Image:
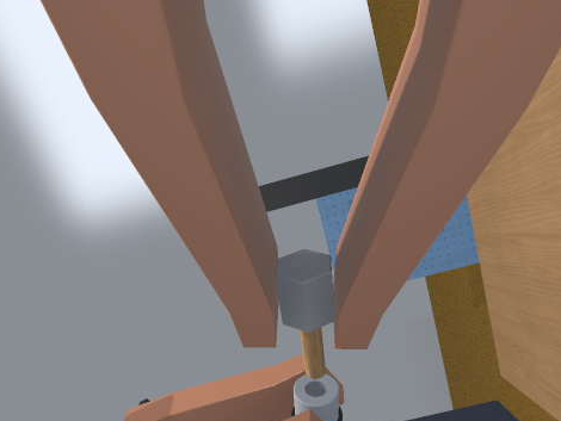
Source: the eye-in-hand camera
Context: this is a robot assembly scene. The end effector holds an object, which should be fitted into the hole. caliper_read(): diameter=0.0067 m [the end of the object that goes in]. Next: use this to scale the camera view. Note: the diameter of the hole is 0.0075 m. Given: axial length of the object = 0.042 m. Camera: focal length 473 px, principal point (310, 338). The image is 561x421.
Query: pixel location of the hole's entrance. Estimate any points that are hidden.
(316, 388)
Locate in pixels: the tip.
(315, 371)
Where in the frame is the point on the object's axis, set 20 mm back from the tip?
(310, 326)
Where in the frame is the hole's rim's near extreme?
(316, 396)
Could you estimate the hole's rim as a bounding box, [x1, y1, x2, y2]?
[305, 380, 326, 396]
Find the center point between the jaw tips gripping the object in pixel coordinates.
(305, 314)
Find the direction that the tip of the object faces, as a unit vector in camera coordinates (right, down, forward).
[0.09, 0.75, 0.66]
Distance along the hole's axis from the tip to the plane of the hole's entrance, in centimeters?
0.79 cm
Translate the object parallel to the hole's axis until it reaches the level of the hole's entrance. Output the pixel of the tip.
(316, 387)
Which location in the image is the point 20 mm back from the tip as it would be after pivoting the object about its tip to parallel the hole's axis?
(314, 325)
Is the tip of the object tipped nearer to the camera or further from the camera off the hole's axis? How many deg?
0 degrees
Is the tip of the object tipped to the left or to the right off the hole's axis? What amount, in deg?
4 degrees right
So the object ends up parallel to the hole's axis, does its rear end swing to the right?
yes
